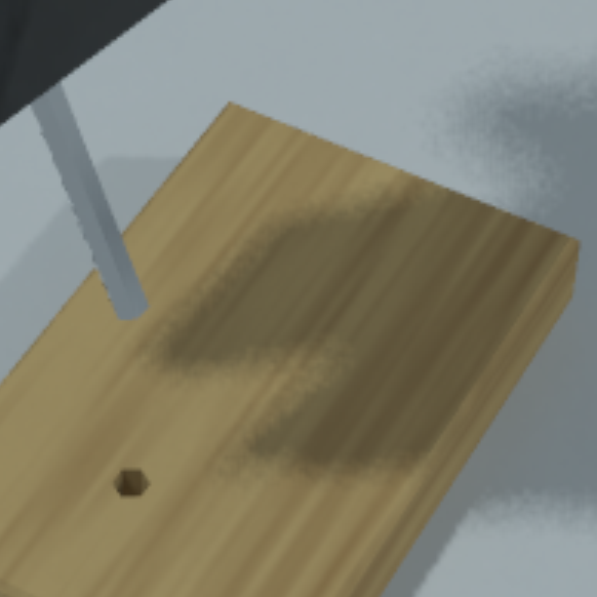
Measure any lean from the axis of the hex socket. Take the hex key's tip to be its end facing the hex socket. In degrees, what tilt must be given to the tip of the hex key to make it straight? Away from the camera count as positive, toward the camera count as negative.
+5°
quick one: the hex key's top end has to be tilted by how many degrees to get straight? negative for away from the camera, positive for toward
+5°
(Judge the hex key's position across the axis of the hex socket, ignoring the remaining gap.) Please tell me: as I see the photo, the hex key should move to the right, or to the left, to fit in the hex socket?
To the left
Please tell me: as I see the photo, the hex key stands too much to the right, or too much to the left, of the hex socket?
Too much to the right
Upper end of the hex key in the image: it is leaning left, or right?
left
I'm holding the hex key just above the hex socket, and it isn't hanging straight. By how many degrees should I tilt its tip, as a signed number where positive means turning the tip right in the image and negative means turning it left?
-14°
